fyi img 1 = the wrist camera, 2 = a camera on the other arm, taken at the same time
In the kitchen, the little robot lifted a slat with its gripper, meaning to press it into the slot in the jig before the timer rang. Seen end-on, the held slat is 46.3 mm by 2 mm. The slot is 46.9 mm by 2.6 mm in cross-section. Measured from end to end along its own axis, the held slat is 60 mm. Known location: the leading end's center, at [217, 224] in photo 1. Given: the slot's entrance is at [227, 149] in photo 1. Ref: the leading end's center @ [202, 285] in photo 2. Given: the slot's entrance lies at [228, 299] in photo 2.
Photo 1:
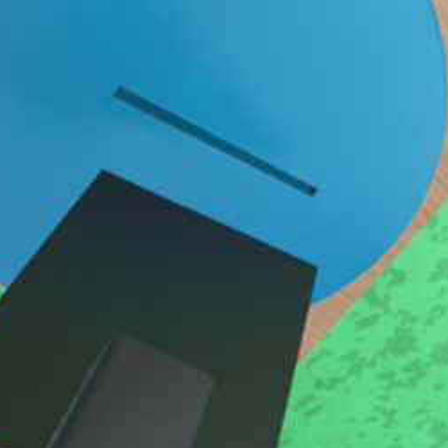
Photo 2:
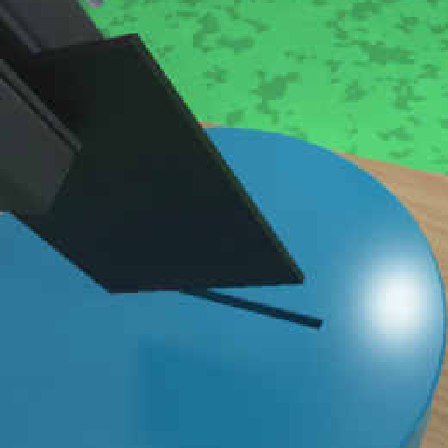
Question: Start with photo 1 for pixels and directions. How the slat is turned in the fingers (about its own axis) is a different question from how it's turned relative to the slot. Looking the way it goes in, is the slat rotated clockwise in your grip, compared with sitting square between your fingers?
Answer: No
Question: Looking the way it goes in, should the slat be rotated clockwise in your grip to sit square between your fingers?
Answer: Yes
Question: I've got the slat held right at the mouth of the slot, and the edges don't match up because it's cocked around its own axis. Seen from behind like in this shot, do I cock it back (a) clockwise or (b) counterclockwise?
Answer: a
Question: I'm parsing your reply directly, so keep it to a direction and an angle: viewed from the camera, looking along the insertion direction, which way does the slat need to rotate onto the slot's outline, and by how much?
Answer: clockwise 9°
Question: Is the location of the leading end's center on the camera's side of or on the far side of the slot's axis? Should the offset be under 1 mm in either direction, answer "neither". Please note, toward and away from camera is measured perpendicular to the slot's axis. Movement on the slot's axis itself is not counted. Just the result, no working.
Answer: far side
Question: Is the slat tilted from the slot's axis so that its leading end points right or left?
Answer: right
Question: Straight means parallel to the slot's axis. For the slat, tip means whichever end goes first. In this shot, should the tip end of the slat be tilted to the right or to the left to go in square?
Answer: It should be tilted to the left.
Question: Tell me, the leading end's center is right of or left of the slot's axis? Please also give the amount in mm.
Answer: left, 3.6 mm
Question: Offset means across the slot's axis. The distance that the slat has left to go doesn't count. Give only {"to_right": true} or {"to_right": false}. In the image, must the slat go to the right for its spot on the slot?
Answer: {"to_right": true}
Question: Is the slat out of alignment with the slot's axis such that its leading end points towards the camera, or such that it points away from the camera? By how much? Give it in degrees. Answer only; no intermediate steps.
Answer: 0°
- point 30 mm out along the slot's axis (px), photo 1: [236, 232]
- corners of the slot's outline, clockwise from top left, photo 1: [118, 86], [318, 190], [312, 197], [113, 97]
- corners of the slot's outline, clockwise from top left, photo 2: [141, 272], [322, 319], [319, 328], [137, 280]
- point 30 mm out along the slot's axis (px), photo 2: [203, 216]
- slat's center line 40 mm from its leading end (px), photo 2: [82, 161]
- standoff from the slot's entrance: 17.4 mm
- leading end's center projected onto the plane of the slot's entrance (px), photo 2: [217, 328]
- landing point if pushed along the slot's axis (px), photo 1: [213, 178]
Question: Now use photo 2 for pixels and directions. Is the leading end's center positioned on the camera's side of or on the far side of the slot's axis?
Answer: camera's side
